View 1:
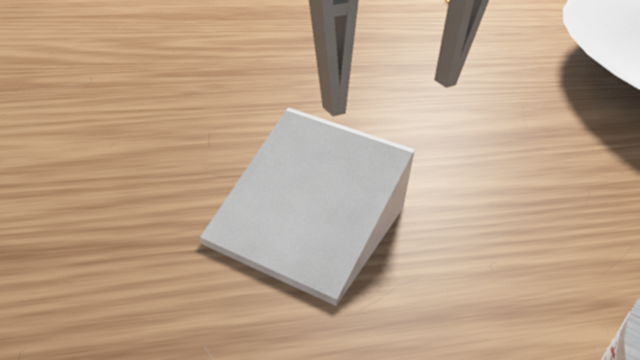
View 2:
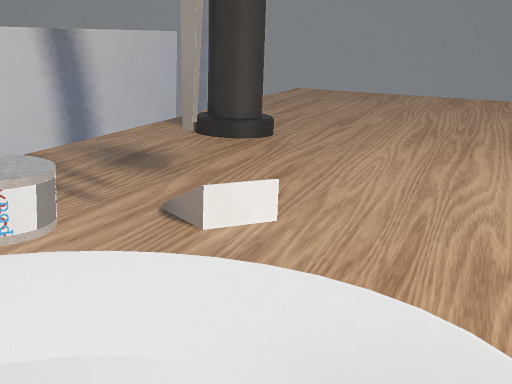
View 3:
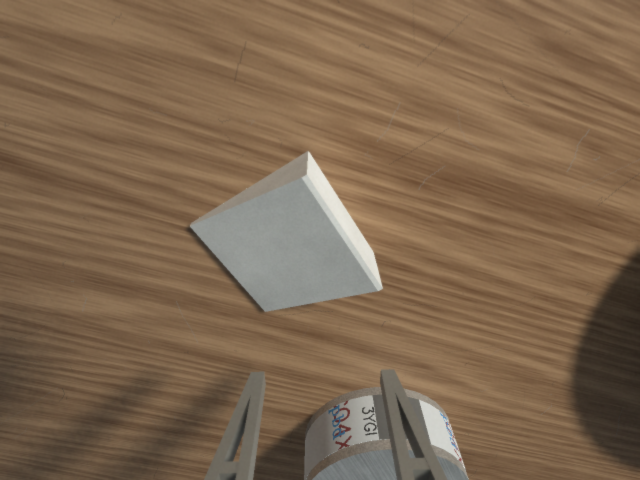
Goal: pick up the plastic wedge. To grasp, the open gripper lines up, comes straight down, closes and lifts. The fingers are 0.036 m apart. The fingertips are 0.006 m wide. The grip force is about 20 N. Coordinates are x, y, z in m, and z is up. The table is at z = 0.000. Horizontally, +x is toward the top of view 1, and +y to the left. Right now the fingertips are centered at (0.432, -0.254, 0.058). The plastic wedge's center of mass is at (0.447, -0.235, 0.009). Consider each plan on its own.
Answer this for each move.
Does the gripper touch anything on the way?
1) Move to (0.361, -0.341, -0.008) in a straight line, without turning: Yes
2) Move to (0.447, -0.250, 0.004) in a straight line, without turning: Yes
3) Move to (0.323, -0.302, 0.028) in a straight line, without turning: Yes
